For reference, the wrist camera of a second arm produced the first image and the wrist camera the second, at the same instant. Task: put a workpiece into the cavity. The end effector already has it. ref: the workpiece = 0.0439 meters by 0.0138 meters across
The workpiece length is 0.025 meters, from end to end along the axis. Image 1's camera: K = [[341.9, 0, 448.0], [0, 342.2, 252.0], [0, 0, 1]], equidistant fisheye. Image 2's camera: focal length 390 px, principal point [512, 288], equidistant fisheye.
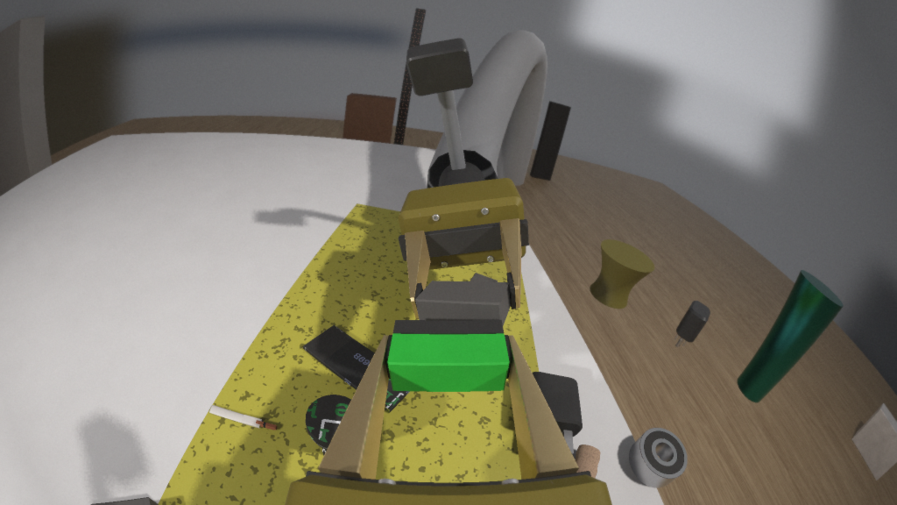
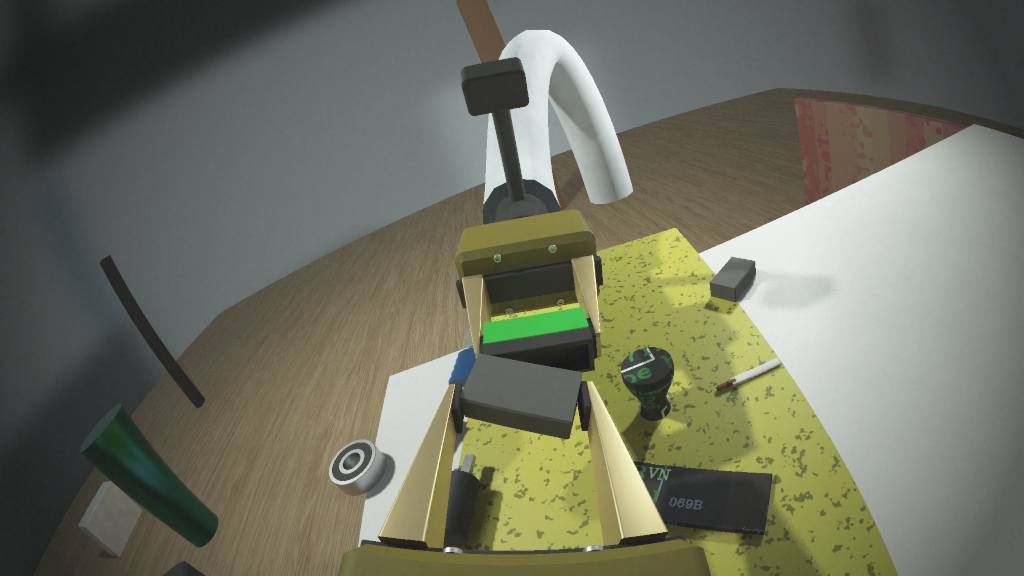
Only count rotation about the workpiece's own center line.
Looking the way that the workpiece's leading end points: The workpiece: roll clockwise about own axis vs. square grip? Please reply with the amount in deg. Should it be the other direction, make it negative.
-2

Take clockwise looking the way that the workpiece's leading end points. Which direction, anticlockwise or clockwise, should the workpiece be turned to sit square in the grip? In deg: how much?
2° clockwise

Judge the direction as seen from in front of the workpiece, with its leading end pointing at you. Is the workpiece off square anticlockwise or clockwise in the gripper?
Clockwise

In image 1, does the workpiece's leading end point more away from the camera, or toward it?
Toward
